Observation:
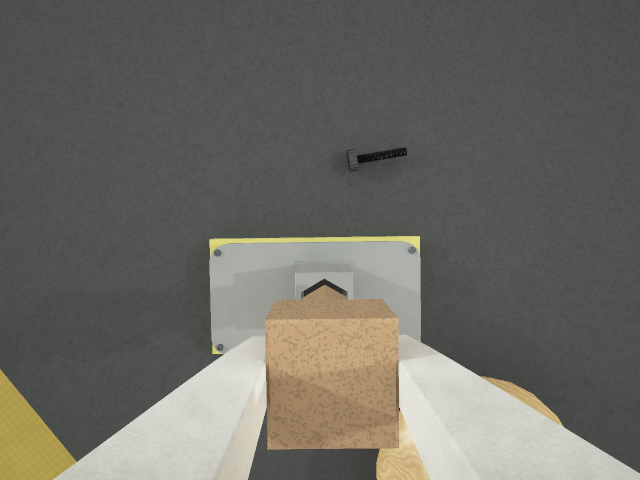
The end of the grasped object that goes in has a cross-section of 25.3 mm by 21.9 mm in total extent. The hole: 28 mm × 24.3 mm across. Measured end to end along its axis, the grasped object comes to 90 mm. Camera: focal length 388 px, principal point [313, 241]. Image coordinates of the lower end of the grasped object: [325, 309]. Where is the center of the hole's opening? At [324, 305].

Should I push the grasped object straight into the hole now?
Yes. It's lined up and straight, so push it straight in.
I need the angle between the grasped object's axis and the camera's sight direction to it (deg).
12.8 degrees
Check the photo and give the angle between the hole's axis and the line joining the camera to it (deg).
12.1 degrees
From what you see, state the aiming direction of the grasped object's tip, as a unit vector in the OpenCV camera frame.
[0.01, -0.05, 1.00]
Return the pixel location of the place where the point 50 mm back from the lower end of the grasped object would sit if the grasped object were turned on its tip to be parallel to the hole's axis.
[327, 339]
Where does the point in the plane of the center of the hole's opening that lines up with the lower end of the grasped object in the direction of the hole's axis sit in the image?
[324, 305]
